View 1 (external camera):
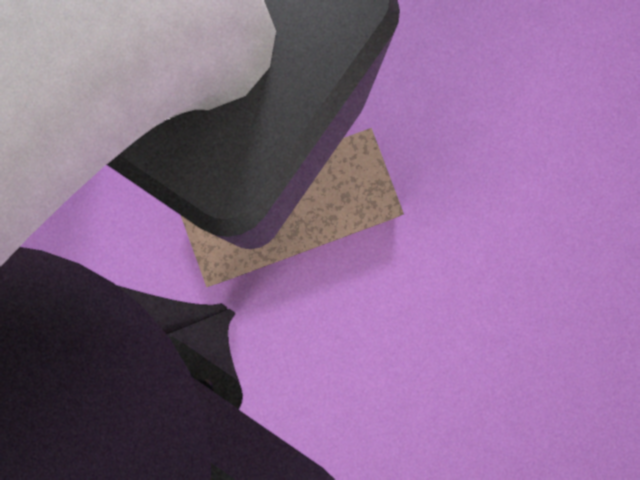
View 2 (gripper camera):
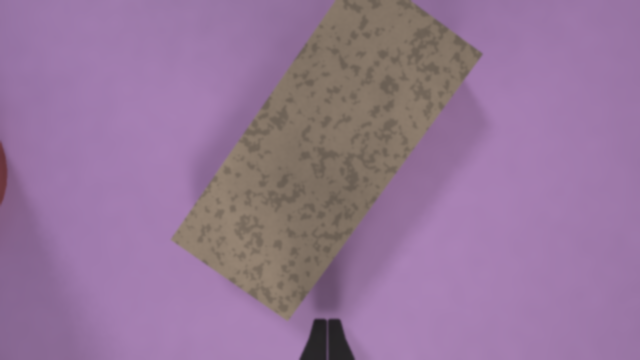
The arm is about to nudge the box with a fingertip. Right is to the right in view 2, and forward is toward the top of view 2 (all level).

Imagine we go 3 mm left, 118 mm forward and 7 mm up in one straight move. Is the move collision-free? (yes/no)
no
